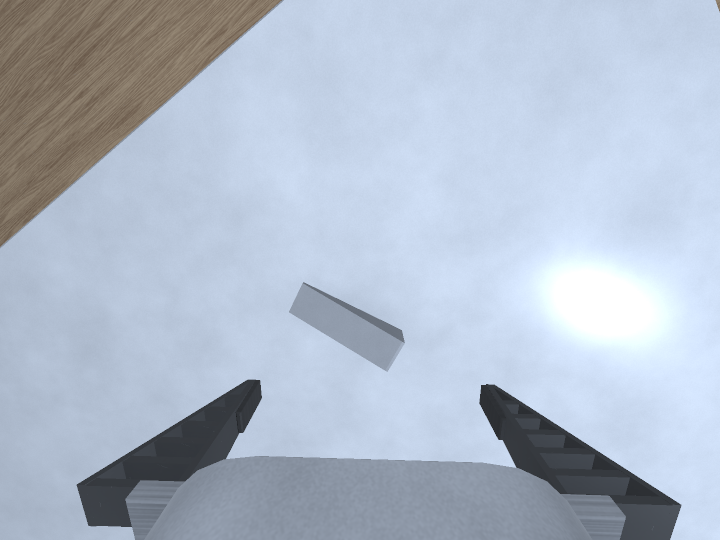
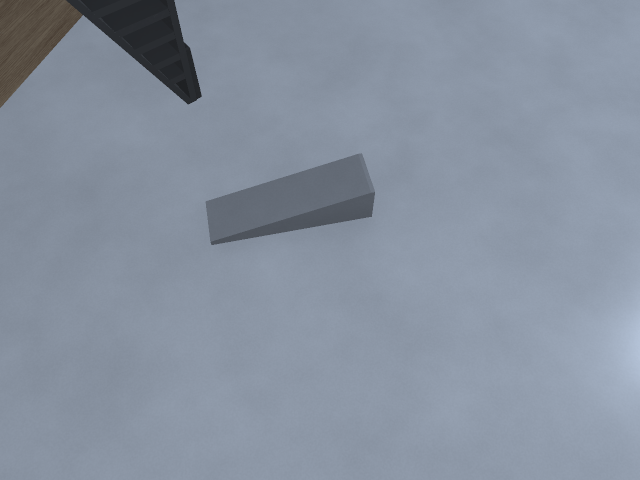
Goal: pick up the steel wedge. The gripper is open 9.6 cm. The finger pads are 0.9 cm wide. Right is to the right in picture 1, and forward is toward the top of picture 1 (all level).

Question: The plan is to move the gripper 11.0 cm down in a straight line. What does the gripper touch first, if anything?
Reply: The steel wedge
